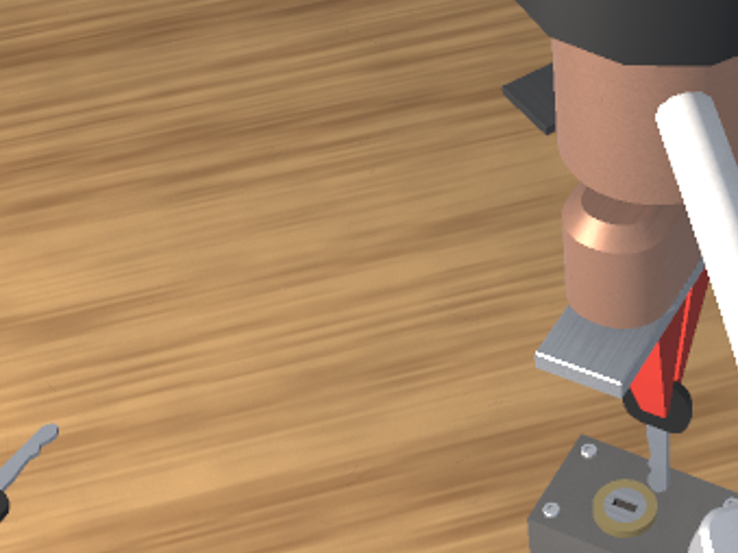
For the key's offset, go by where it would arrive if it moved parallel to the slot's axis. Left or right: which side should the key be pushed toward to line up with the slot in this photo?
left
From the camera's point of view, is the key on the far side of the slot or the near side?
The far side
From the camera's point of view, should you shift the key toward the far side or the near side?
The near side
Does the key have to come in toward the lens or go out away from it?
in
